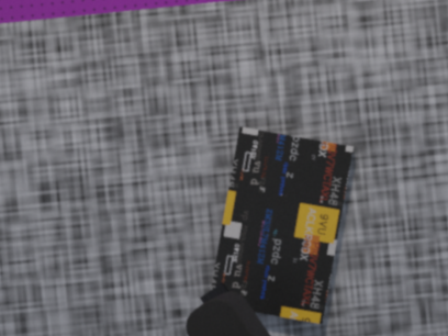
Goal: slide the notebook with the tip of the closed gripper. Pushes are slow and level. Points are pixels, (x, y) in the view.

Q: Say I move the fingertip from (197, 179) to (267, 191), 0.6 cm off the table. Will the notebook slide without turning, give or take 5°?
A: No.
